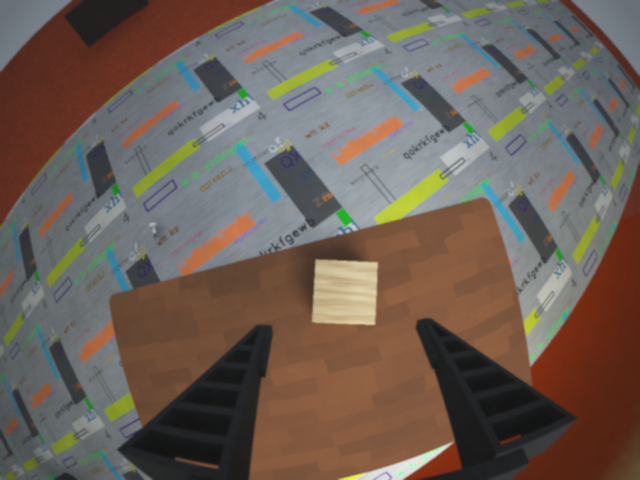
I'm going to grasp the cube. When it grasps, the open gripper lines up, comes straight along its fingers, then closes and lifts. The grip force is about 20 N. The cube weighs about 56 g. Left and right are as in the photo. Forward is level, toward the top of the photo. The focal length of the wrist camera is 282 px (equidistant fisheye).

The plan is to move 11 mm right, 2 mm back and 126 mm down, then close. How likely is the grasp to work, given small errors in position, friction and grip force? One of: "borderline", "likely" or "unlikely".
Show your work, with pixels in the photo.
Open fingertips: (310, 313) and (380, 311)
Their height above the table: 6 mm
Way in: clear.
The fingers overlap it by 15 mm from their tips.
Width at the pads: 45 mm
Once gripped, the pads press on it head-on.
Weight: about 56 g
Center of mass: (343, 292)
The pads can hold that.
Answer: likely
